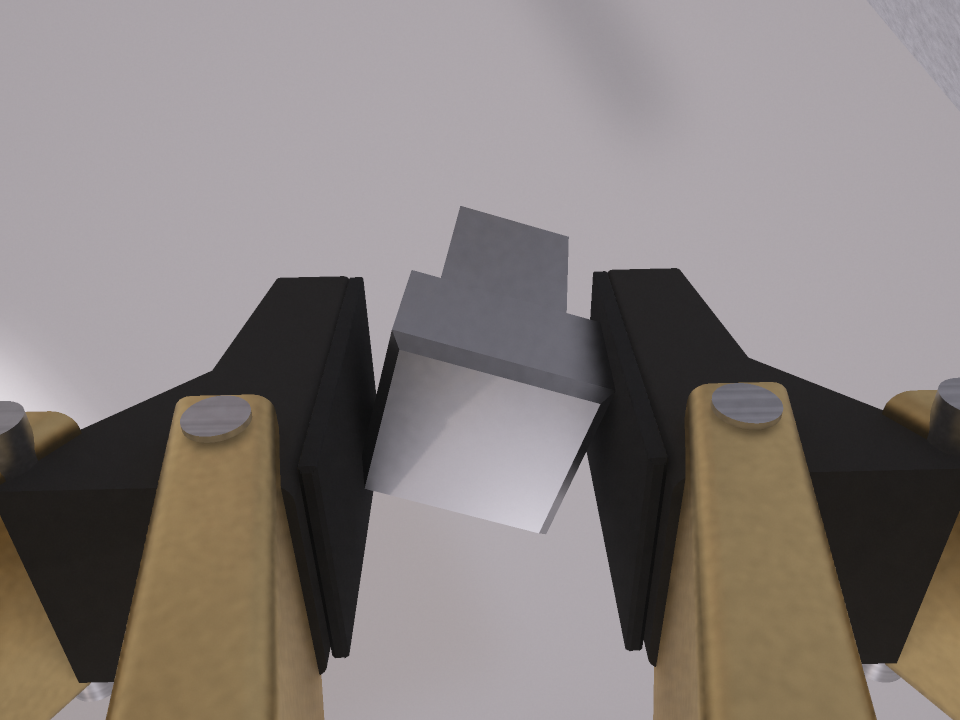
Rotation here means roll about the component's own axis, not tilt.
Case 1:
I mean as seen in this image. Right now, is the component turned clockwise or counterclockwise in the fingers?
clockwise
